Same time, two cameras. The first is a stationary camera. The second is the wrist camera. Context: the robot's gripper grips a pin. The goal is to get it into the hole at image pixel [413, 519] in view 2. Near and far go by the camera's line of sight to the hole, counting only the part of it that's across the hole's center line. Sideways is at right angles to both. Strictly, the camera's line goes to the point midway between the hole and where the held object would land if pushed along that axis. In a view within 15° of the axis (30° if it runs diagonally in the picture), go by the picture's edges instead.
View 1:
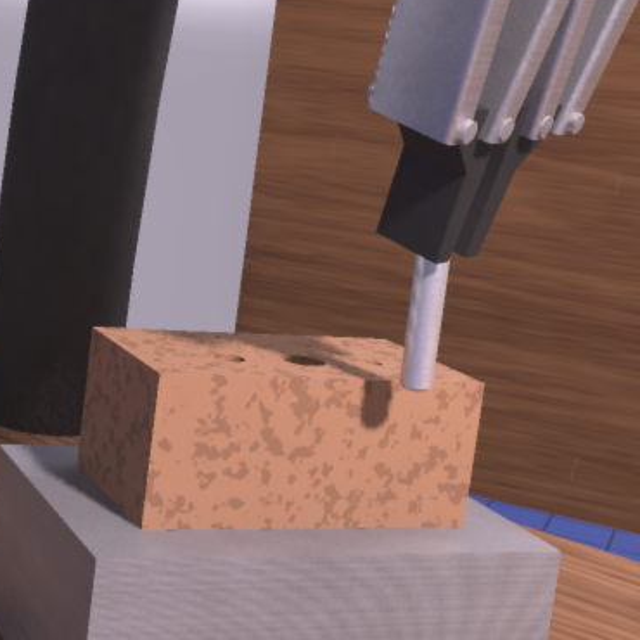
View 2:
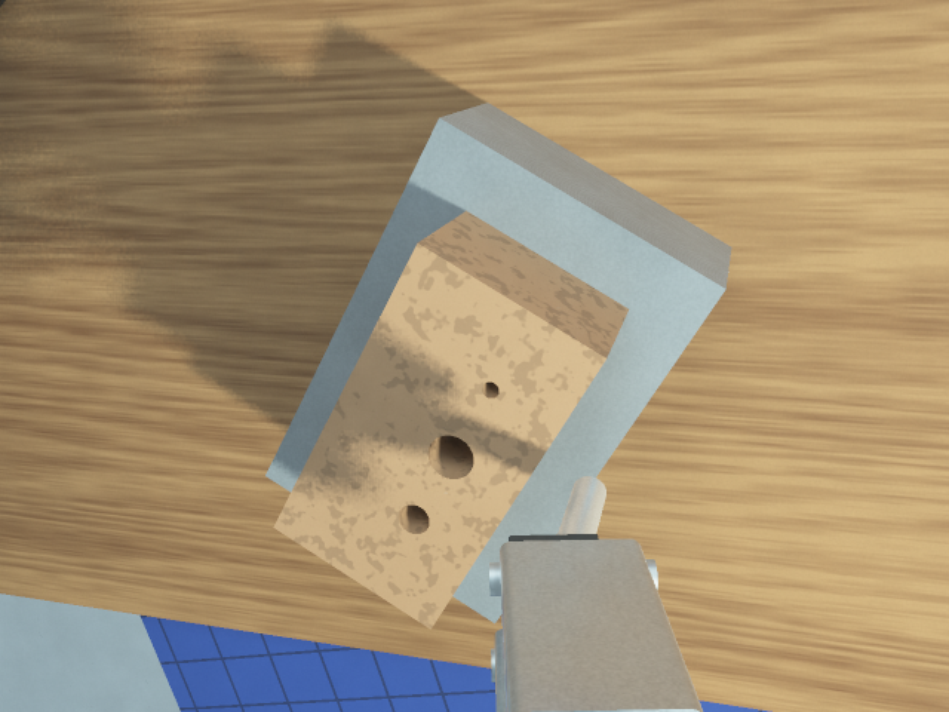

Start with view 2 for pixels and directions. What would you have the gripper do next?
Swing the pin's back end 2.3 deg to the left and 2.1 deg toward the viewer, pivoting on its tip. Shift the pin 3.00 cm to the left and 2.92 cm away from the viewer. Then slide it straight in.
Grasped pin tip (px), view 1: (415, 388)
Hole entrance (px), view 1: (229, 358)
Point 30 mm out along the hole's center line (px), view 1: (245, 227)
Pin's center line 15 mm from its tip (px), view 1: (424, 320)
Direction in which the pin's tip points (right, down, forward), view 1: [-0.09, 0.98, 0.17]
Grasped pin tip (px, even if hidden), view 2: (590, 488)
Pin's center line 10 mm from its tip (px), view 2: (582, 514)
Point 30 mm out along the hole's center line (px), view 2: (361, 594)
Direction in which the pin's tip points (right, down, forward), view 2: [0.26, -0.37, 0.89]
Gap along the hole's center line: 0.13 cm
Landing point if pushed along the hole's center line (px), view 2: (591, 486)
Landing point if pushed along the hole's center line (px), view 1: (414, 394)
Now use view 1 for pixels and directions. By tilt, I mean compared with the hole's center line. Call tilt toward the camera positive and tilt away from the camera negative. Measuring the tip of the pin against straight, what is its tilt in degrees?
-3.1°
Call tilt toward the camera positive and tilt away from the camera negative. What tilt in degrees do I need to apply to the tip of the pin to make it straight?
+3.1°
